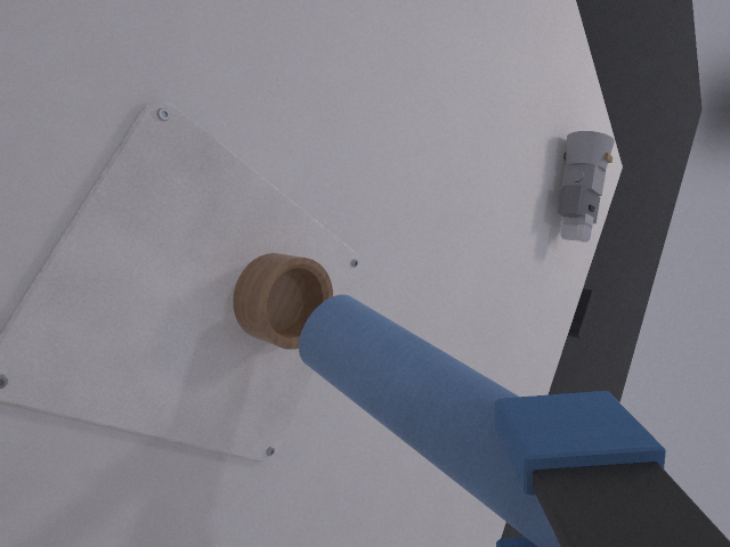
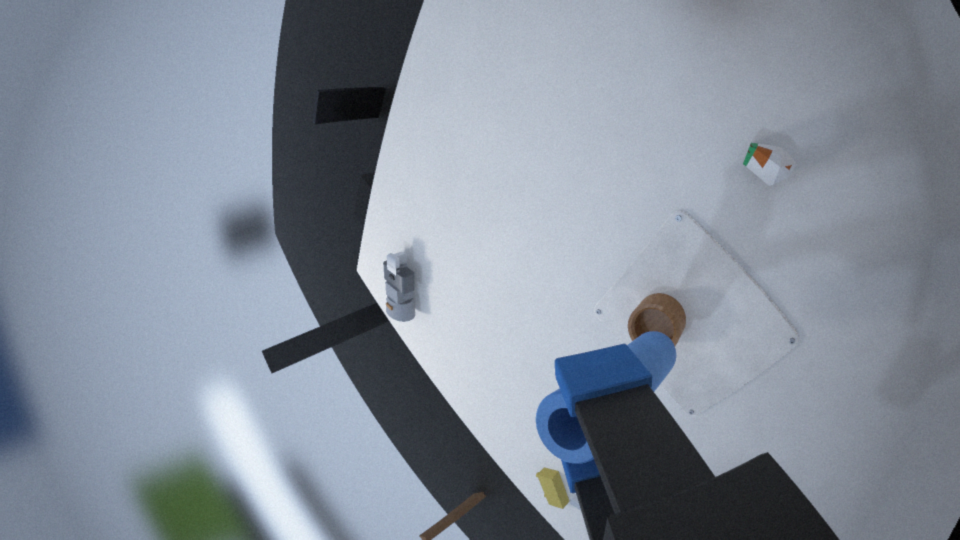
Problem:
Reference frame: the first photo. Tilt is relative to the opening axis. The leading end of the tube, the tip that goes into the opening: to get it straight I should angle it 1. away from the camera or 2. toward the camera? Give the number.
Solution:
1

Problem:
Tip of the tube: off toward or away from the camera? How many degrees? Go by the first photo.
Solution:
Toward, 7°

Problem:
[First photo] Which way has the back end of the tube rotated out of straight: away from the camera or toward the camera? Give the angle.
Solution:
Away from the camera, 7°

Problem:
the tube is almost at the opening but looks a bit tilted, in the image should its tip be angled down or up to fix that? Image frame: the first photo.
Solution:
its tip should be angled down.

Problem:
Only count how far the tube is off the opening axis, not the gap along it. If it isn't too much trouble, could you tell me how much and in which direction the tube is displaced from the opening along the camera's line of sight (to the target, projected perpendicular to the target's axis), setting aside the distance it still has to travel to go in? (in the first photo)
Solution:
8.5 mm toward the camera

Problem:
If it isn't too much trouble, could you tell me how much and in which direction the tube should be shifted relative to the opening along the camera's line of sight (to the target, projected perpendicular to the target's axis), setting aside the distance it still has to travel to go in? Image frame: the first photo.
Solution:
8.5 mm away from the camera

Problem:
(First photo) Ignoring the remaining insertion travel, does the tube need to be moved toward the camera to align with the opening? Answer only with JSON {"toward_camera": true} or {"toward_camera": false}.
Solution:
{"toward_camera": false}

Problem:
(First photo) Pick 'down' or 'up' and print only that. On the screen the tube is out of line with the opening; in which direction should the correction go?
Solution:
up

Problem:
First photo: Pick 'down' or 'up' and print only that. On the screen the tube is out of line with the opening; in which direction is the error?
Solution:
down
